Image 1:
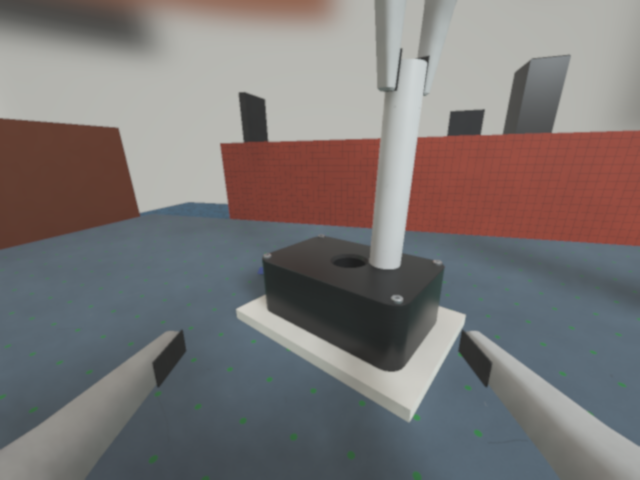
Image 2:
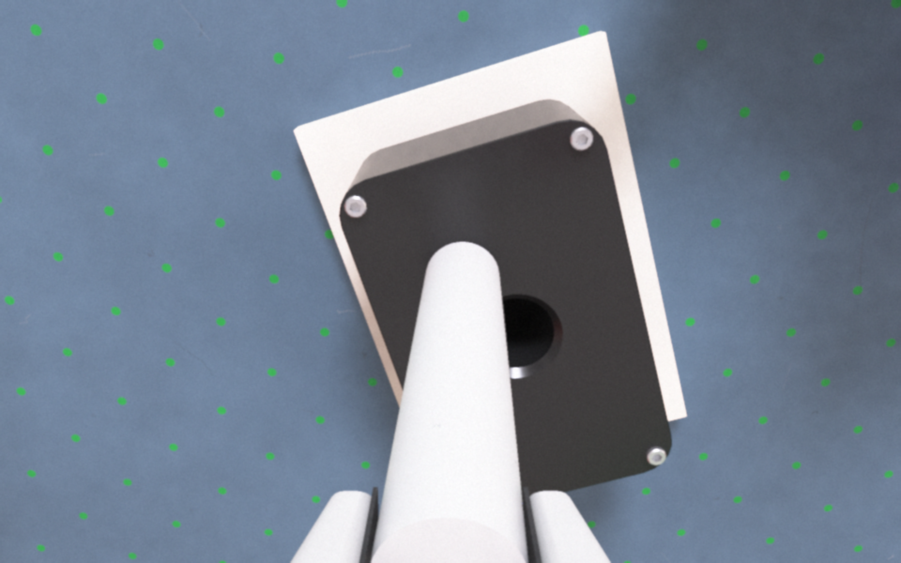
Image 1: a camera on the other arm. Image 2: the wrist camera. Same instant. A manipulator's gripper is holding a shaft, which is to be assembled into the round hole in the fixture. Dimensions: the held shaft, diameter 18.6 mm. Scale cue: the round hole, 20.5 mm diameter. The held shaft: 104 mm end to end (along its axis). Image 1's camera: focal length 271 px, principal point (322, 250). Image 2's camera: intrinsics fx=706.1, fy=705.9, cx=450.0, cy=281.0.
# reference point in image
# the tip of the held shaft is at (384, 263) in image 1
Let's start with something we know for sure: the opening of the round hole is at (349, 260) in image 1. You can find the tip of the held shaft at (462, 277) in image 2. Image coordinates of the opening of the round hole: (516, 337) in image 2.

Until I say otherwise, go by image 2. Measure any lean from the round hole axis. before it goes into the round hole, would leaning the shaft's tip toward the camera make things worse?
no
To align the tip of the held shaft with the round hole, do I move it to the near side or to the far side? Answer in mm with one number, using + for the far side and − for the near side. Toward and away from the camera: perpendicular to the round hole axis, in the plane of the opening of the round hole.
+18.8
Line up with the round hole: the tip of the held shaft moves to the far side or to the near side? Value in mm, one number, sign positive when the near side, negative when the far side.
-18.8
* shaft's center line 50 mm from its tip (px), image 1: (393, 179)
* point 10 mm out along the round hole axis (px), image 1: (349, 245)
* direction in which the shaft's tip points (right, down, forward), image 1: [-0.02, 0.94, 0.34]
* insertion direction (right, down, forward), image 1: [0.02, 0.94, 0.34]
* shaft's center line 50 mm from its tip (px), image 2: (458, 367)
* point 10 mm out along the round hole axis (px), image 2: (519, 354)
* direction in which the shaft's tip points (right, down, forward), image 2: [0.03, -0.34, 0.94]
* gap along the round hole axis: 0.5 mm
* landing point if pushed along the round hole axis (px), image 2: (462, 276)
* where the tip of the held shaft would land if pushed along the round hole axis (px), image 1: (384, 263)
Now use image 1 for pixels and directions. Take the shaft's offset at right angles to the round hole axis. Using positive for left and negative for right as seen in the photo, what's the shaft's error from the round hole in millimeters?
-22.1 mm
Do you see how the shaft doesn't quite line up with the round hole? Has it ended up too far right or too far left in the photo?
It's ended up too far right.
